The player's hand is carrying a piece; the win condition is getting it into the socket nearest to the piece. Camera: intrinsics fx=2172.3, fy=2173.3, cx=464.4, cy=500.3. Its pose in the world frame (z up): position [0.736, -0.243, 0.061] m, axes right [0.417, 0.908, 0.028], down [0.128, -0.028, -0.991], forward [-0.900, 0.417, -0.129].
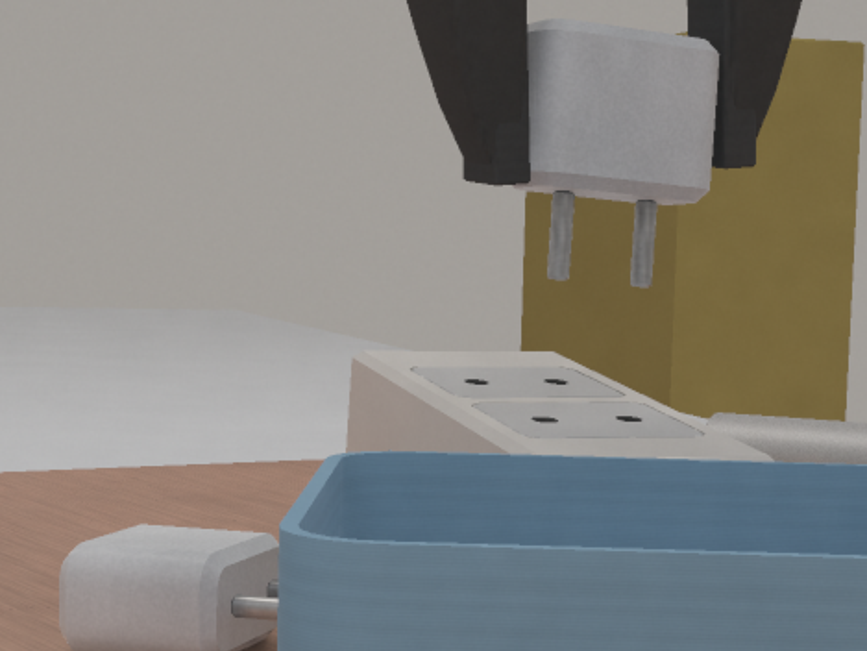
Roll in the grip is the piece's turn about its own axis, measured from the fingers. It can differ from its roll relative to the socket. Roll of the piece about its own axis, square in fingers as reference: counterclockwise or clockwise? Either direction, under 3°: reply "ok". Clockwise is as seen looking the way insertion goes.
ok
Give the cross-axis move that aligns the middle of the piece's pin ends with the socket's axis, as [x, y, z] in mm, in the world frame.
[0.1, 0.0, 0.0]
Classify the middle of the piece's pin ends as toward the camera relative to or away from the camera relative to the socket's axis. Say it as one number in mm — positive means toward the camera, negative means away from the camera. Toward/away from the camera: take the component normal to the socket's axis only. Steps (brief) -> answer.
Leading end at (599, 283), socket at (587, 419)
Gap along the axis ≈ 28.0 mm
Pushed straight in, it lands at (586, 419)
Its miss has a component of 0.1 px away from the camera
Scale that way ≈ 1.01 px/mm
Offset = 0.1 / 1.01 = 0.1 mm
Final answer: -0.1
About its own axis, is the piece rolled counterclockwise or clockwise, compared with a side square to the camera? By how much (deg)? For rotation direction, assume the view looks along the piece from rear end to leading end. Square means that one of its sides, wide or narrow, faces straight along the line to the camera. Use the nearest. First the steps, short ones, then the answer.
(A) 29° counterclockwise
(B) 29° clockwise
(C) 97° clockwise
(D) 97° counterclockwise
Across its leading end, its midline runs from (548, 278) to (649, 287)
Square to the camera, that would run from (542, 279) to (657, 286)
So it's rolled about 29° counterclockwise
Final answer: A
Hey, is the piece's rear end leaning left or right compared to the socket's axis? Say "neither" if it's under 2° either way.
neither
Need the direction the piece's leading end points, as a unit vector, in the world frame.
[0.04, -0.06, -1.00]
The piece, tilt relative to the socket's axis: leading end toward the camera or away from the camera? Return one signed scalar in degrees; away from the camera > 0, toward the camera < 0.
-11
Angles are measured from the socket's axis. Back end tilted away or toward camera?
away
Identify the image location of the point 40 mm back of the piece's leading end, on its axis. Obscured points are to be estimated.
(613, 82)
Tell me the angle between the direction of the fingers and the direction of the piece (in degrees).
11°
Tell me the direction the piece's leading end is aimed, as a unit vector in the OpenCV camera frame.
[-0.07, 1.00, 0.06]
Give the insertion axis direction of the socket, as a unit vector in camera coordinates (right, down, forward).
[-0.08, 0.97, 0.25]
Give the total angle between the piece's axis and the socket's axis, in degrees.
11°
